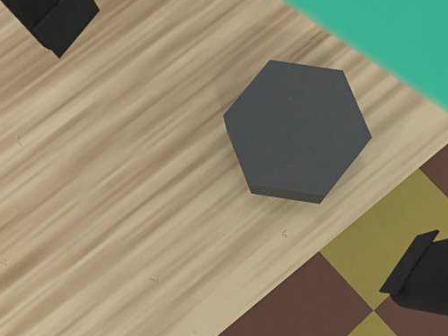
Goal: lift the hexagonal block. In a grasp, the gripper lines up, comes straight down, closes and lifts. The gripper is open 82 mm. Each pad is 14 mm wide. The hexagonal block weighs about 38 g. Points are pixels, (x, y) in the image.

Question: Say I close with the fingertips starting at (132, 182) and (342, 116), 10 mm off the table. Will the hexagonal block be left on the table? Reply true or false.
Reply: true
